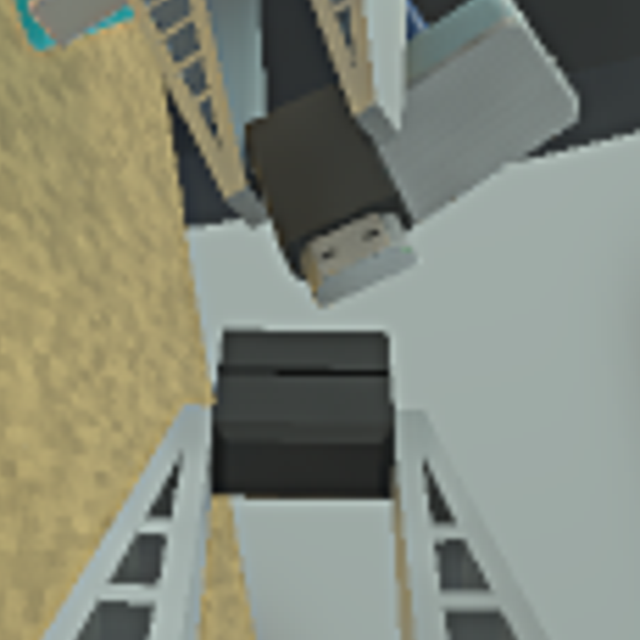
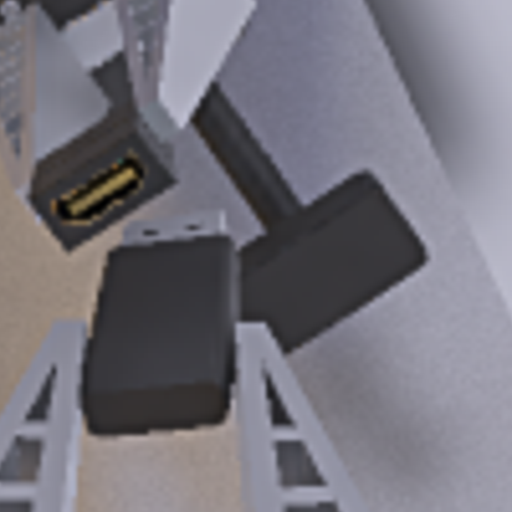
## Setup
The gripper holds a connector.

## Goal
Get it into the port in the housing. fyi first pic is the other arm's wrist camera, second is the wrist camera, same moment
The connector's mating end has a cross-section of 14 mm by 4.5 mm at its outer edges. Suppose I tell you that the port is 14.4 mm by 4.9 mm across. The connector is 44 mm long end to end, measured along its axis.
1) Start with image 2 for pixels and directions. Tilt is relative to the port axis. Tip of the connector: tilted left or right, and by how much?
Right by 6°
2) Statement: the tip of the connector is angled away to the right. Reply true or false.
true
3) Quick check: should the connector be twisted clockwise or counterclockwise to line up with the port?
counterclockwise
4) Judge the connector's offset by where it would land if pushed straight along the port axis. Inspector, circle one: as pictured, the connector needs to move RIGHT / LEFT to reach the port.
Left
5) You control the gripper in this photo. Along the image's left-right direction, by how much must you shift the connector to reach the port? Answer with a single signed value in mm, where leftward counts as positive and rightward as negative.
+10.6 mm
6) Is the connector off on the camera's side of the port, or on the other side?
the other side
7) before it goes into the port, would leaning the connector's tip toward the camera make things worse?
yes
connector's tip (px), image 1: (363, 274)
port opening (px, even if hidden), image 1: (304, 365)
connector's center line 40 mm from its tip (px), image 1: (304, 132)
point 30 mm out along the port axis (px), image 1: (306, 263)
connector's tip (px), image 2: (177, 228)
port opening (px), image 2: (102, 193)
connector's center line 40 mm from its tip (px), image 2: (155, 391)
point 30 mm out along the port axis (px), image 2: (98, 257)
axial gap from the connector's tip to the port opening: 9.5 mm
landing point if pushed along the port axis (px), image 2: (174, 209)
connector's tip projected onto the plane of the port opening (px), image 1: (365, 308)
